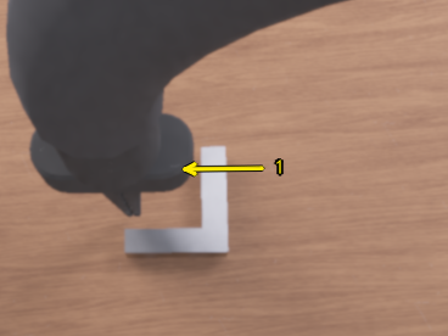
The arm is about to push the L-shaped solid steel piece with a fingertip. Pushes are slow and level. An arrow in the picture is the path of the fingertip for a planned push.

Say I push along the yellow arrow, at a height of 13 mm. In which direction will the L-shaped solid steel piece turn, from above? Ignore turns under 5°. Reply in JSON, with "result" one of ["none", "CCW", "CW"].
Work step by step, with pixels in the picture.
The push goes from (262, 168) to (185, 169).
In the picture, it goes mostly left.
The center of mass is at (193, 218).
The push's line passes above the center of mass.
Pushing left, above the center of mass, turns it counterclockwise.
Answer: {"result": "CCW"}
